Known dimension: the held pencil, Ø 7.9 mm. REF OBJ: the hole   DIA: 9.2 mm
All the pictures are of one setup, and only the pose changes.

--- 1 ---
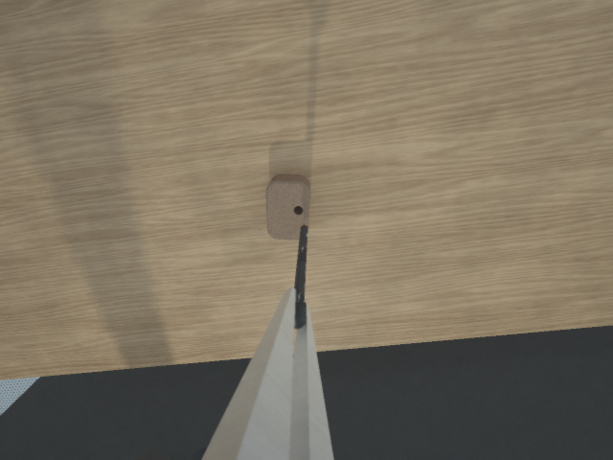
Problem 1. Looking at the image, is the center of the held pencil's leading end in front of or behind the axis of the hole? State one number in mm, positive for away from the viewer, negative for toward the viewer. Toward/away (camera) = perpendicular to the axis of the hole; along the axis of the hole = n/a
10
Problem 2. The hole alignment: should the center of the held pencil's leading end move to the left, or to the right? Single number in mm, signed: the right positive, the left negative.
-8
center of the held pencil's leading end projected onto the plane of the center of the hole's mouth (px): [304, 221]
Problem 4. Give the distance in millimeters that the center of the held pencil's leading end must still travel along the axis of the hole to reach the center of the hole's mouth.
Unclear from this far: probably 0 to 20 mm. A closer look would settle it.

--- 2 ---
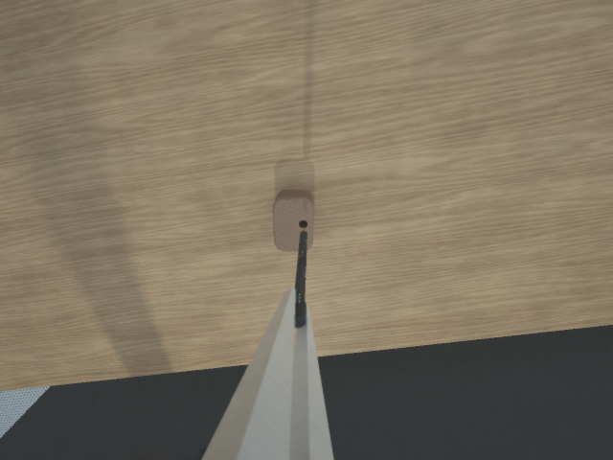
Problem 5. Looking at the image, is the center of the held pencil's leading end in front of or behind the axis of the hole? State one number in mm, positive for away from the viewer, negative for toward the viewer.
-1
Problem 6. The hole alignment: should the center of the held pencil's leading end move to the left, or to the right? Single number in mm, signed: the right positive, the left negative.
-1
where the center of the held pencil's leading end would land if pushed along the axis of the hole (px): [304, 223]
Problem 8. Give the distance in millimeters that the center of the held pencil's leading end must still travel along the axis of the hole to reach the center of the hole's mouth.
Unclear from this far: probably 2 to 32 mm. A closer look would settle it.

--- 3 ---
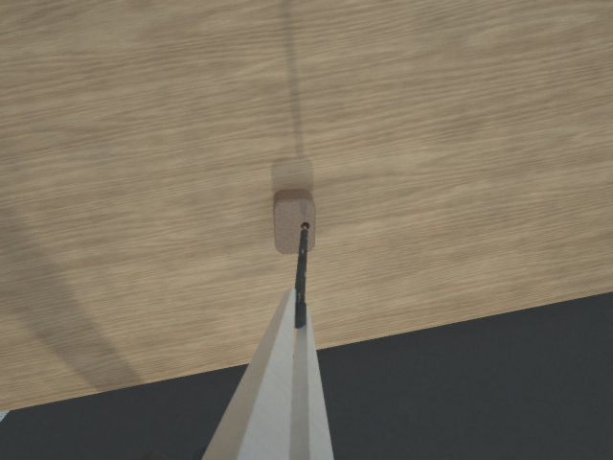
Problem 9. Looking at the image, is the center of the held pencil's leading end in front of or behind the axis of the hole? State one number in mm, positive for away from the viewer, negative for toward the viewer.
-1
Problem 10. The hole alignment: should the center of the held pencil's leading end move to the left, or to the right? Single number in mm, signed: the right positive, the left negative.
0
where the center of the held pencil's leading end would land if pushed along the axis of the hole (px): [304, 225]
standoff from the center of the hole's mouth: 2 mm

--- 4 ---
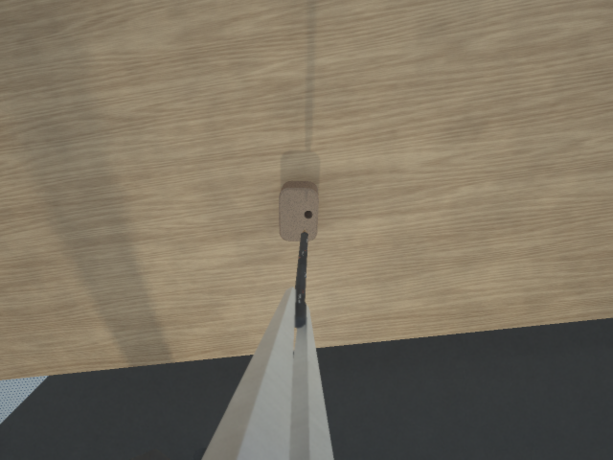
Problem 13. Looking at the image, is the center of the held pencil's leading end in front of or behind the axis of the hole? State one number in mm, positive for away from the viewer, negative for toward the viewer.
8
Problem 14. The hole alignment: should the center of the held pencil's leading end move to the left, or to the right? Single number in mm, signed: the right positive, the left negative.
3
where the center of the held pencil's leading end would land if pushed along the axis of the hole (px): [305, 221]
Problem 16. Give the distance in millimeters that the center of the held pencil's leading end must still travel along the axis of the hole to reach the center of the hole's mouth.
Unclear from this far: probably 12 to 43 mm. A closer look would settle it.

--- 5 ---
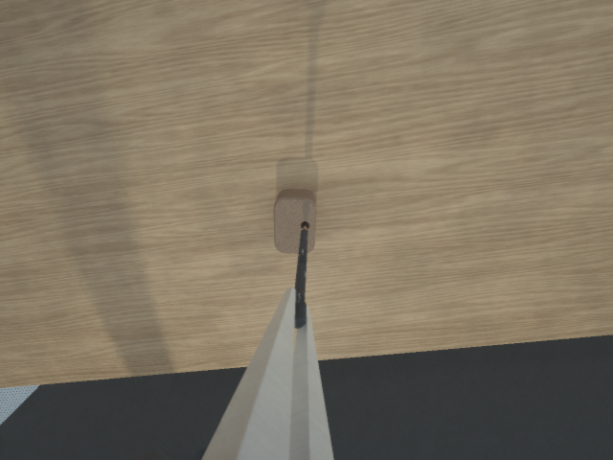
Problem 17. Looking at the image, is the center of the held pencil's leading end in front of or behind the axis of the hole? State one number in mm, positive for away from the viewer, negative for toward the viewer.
0
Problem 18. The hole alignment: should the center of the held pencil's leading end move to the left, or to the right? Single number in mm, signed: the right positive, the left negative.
0
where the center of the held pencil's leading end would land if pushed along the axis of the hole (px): [305, 225]
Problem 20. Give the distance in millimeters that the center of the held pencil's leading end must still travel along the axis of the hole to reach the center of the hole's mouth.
Unclear from this far: probably 0 to 20 mm. A closer look would settle it.

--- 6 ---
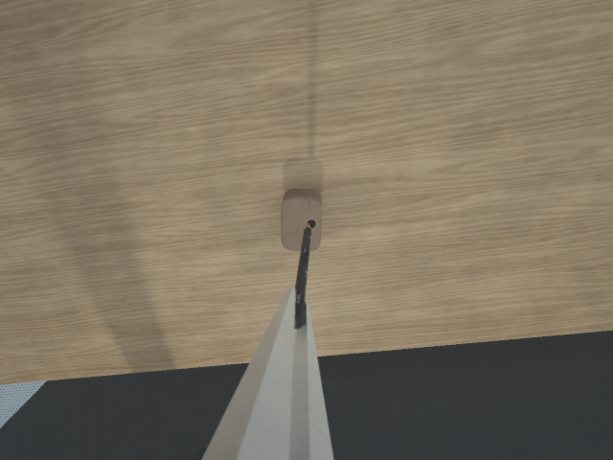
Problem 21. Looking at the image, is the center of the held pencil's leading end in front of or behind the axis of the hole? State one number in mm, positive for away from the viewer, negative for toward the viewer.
-4
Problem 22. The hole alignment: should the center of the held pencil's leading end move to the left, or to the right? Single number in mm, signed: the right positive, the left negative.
3
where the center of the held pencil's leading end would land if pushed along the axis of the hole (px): [308, 220]
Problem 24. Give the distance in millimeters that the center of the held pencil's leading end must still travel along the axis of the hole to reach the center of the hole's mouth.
Unclear from this far: probably 1 to 30 mm. A closer look would settle it.

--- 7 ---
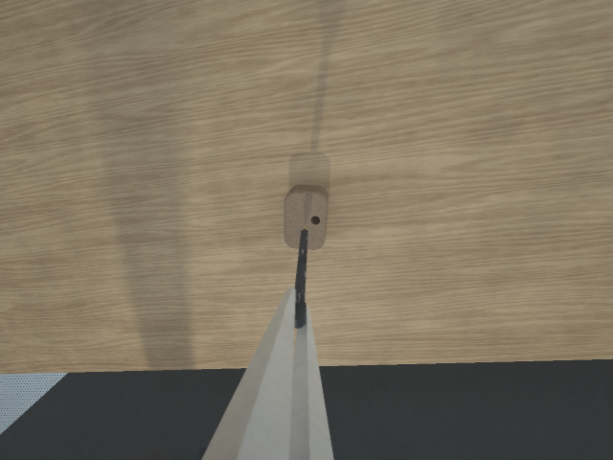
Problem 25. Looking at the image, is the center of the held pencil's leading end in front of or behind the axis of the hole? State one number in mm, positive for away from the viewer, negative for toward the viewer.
8
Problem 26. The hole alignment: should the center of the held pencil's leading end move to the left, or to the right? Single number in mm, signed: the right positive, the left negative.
8
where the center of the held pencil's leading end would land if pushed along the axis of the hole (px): [305, 225]
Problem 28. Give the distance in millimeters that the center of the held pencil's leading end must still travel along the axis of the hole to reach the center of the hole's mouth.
Unclear from this far: probably 0 to 20 mm. A closer look would settle it.

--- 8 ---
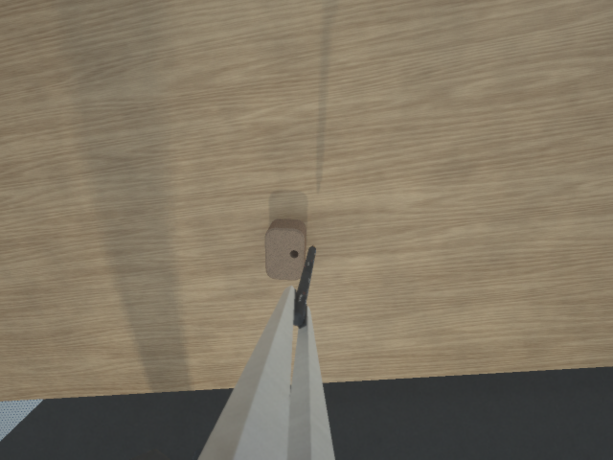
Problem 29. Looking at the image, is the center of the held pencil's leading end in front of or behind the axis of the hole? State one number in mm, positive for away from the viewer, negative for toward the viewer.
-18
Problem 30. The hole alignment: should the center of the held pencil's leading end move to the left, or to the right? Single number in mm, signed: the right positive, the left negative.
-18
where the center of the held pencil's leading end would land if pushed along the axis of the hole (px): [314, 242]
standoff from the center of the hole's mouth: 7 mm
